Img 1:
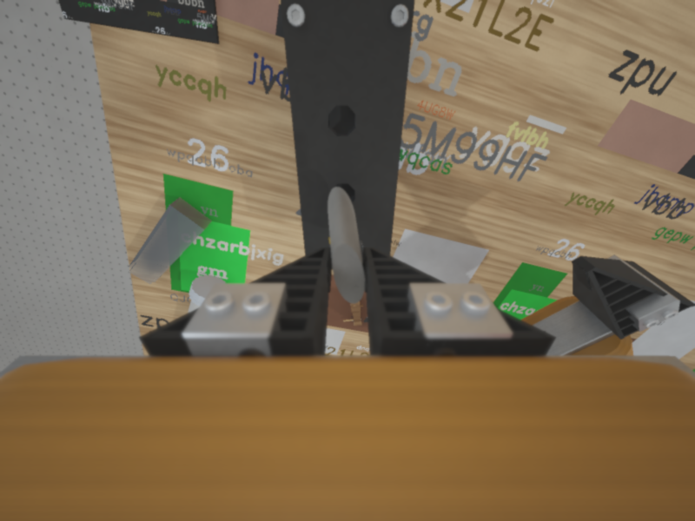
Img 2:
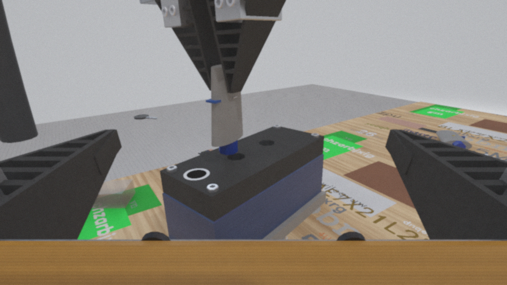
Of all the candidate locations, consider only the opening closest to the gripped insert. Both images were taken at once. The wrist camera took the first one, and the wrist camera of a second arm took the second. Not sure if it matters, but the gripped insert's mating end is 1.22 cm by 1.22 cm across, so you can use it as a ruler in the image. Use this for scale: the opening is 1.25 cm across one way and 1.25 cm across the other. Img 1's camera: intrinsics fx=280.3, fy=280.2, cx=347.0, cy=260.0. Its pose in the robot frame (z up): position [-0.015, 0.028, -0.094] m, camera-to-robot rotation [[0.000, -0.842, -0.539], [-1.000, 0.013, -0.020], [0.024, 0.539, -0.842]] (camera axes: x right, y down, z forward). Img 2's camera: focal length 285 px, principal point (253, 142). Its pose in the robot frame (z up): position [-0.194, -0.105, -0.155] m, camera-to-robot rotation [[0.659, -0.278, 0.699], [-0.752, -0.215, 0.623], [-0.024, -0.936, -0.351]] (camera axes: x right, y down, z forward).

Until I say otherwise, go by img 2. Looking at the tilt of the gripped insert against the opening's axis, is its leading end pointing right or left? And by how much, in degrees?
Left, 2°
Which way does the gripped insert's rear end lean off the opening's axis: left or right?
Right
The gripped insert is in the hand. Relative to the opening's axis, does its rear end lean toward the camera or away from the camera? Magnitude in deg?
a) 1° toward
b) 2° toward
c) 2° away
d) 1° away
b
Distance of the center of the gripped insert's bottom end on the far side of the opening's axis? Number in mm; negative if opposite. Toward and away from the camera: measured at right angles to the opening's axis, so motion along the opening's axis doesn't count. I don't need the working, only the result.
-3.7
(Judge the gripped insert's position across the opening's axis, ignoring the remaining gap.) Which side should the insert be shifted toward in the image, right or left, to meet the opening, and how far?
Right, 5.0 mm
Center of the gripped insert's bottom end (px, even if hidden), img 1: (341, 210)
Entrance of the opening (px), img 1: (342, 195)
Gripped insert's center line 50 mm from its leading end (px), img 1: (347, 264)
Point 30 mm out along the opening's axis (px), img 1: (343, 219)
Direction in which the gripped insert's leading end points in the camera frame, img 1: [-0.06, -0.54, 0.84]
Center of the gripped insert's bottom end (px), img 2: (228, 151)
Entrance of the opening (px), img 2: (235, 156)
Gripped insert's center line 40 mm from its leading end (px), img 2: (226, 93)
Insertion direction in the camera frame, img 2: [0.02, 0.94, 0.35]
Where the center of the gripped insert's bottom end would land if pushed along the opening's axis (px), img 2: (228, 159)
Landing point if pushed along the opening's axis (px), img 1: (341, 206)
